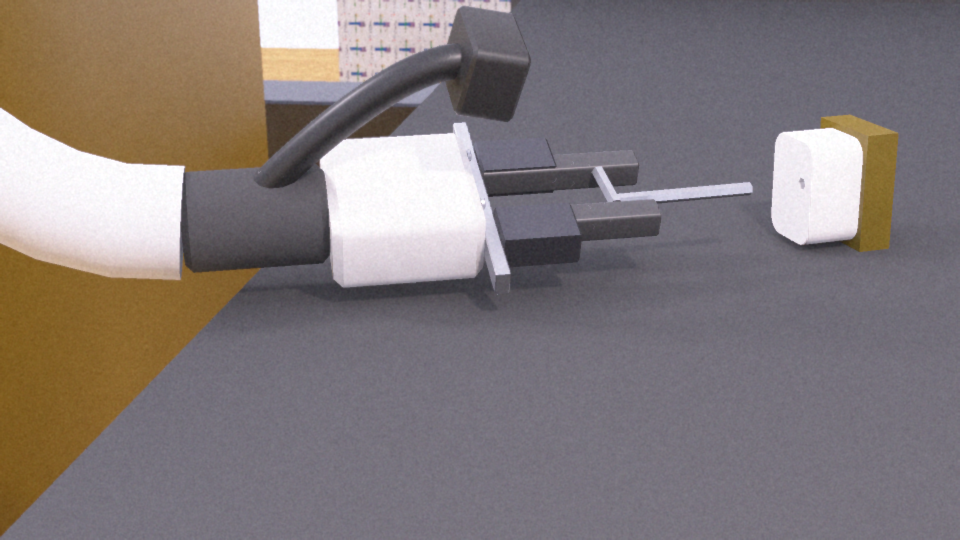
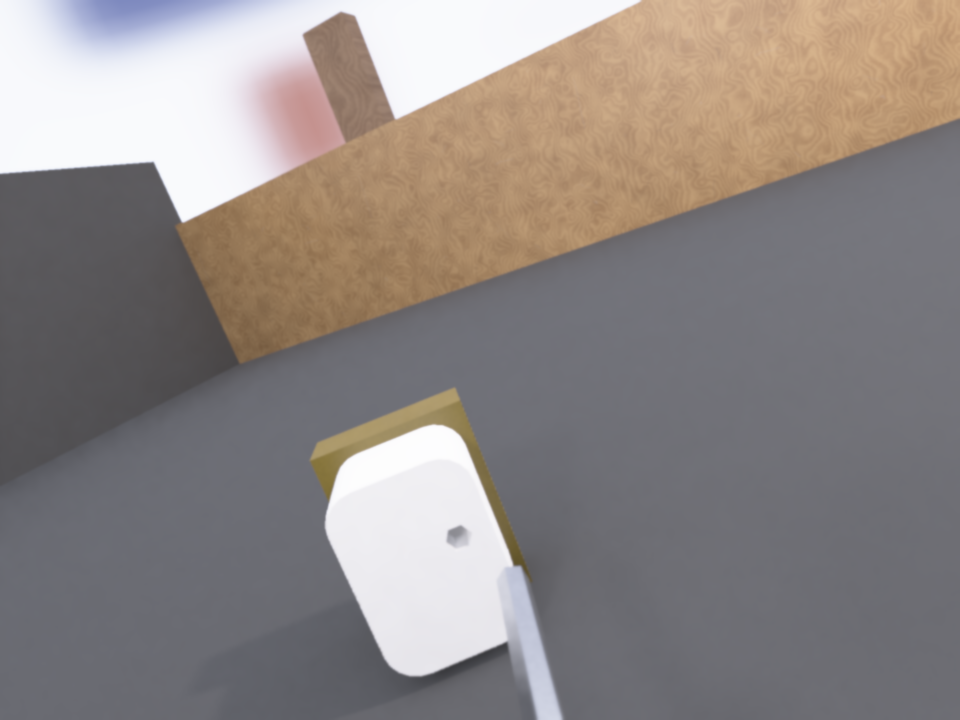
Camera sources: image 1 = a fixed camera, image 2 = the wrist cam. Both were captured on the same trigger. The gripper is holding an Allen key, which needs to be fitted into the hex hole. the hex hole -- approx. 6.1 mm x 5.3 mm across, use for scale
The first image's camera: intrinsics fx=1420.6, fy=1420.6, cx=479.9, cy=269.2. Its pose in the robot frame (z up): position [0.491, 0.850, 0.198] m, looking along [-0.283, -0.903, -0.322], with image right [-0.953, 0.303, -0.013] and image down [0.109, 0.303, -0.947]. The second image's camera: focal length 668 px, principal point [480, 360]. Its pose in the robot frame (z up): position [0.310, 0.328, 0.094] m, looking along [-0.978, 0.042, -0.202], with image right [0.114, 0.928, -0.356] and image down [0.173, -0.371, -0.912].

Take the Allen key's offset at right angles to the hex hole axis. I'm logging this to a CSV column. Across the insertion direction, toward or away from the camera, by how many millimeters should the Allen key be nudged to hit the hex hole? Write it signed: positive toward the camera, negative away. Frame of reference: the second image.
-4.2
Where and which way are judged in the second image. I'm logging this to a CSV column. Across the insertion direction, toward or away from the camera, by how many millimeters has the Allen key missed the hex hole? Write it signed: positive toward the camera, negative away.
4.2
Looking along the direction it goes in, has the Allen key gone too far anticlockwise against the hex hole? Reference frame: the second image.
No
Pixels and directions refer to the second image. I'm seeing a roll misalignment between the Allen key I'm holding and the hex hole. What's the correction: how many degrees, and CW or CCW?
21° CCW
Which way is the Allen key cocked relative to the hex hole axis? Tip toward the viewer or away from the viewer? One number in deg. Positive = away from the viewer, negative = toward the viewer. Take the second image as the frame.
0
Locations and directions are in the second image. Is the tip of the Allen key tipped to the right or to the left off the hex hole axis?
Right
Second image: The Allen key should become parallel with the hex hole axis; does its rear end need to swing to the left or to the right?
Right
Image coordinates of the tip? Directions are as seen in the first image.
[750, 188]
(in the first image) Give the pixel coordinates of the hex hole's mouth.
[801, 184]
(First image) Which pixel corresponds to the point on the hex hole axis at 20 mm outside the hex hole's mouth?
[760, 188]
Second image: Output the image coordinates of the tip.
[512, 578]
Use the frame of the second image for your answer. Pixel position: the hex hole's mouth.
[458, 537]
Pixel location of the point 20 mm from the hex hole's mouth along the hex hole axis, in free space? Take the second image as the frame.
[467, 584]
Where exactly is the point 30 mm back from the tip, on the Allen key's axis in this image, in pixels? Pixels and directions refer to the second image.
[540, 697]
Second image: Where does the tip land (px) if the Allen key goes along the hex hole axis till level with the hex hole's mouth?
[490, 510]
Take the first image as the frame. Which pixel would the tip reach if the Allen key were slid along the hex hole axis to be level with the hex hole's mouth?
[812, 182]
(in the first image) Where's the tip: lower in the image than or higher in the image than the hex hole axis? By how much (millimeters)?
Higher, 0.4 mm
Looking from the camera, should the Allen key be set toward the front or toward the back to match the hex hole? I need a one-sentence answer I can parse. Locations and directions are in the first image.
It should be set toward the back.
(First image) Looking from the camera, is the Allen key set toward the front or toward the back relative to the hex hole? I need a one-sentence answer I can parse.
It is set toward the front.
